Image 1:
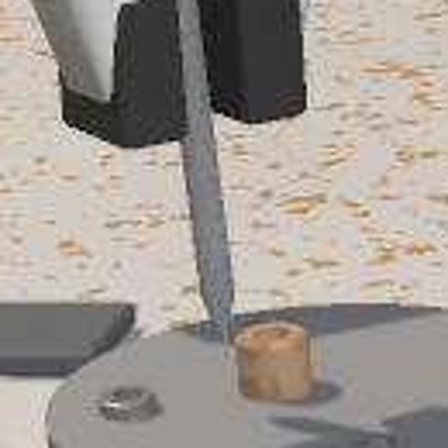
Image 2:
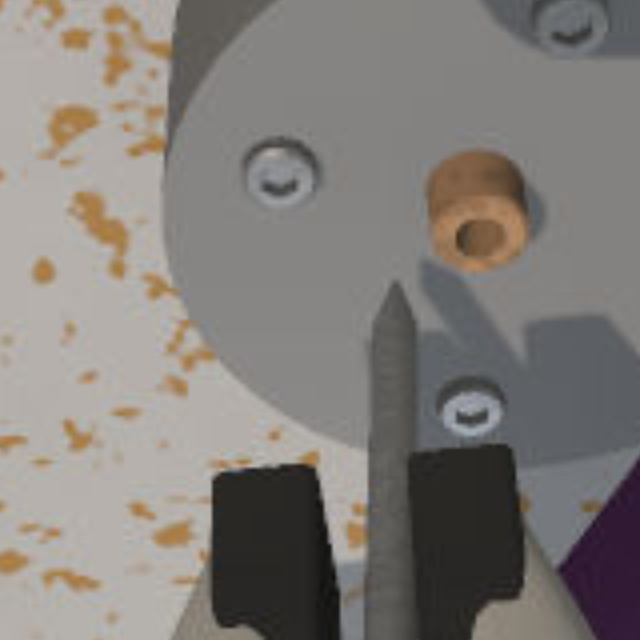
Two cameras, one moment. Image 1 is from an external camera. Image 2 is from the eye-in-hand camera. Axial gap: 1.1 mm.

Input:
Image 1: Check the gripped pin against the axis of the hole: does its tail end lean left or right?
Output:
left
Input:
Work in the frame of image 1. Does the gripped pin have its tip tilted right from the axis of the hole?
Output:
yes
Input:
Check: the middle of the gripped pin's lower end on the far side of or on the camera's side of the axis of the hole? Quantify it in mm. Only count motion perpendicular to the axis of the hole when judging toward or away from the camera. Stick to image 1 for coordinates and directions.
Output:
4.9 mm to the camera's side
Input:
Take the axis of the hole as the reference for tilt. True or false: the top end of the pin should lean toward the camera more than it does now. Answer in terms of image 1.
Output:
False
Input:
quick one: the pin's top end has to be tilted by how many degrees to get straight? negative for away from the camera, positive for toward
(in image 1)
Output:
-2°
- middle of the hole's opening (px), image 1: (271, 333)
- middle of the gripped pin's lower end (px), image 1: (224, 342)
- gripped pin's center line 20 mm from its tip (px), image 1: (196, 132)
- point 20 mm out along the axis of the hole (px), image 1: (255, 124)
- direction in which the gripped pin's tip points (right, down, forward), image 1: [0.13, 0.96, 0.23]
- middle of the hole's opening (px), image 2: (480, 237)
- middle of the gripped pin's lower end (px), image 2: (396, 282)
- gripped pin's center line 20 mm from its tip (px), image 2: (392, 493)
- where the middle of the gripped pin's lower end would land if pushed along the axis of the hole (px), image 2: (395, 272)
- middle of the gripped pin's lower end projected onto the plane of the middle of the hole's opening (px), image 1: (225, 354)
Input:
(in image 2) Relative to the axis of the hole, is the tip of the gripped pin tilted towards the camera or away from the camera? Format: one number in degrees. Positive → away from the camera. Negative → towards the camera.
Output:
0
